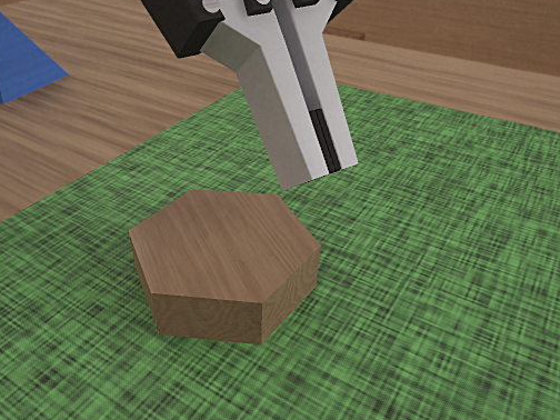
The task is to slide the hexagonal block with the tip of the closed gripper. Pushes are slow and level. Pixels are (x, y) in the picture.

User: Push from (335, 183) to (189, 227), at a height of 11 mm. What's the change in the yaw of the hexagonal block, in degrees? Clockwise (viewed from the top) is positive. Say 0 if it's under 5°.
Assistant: -39
